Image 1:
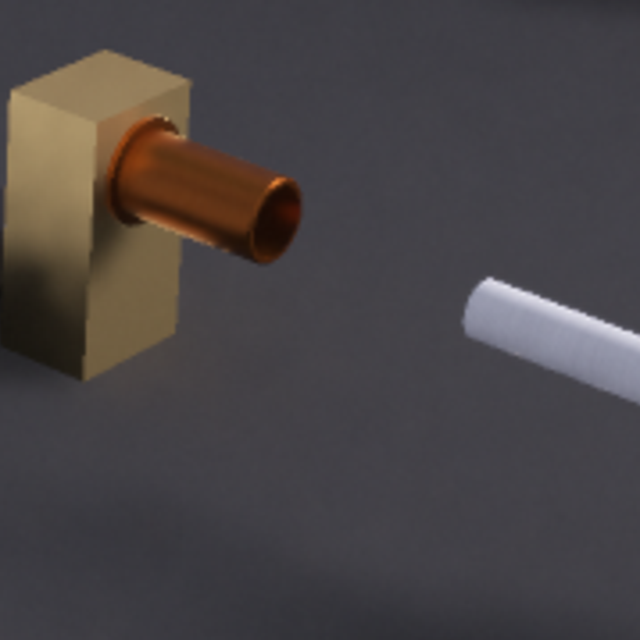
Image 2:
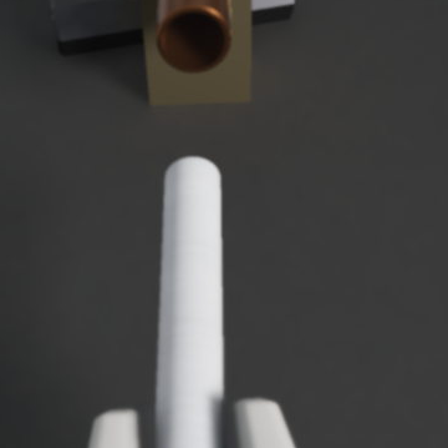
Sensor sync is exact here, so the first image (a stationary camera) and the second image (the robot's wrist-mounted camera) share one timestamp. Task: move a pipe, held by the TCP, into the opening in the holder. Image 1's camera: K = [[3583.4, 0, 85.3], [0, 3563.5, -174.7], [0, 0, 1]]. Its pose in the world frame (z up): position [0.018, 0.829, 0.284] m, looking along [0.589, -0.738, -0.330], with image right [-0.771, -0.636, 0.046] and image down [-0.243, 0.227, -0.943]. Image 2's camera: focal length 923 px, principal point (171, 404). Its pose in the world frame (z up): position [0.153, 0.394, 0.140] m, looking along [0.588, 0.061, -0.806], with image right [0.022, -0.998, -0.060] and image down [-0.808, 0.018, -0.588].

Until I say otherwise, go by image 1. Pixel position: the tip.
(481, 308)
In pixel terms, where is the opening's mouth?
(276, 222)
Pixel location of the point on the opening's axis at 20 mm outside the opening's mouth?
(378, 261)
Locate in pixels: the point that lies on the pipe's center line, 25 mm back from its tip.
(619, 362)
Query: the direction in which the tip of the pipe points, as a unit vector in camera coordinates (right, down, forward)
[-0.77, -0.25, 0.59]
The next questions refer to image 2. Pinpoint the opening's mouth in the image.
(193, 41)
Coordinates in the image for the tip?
(192, 179)
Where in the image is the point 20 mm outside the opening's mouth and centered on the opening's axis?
(192, 103)
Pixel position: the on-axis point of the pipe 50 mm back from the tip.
(189, 415)
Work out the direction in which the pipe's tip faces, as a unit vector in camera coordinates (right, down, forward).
[0.02, -0.81, 0.58]
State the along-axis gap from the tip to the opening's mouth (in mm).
39.4 mm
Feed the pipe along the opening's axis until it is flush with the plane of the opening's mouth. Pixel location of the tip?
(194, 47)
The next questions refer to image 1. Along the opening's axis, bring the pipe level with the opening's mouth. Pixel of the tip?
(276, 229)
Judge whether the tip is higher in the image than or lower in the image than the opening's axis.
Lower
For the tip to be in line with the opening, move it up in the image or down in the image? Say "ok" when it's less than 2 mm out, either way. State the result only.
ok
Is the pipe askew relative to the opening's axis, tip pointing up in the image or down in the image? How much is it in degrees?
0°
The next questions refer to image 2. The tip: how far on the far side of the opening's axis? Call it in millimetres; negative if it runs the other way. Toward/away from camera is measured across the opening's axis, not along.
1.4
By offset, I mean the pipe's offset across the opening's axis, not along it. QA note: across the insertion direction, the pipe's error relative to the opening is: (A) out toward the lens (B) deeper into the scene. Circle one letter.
B
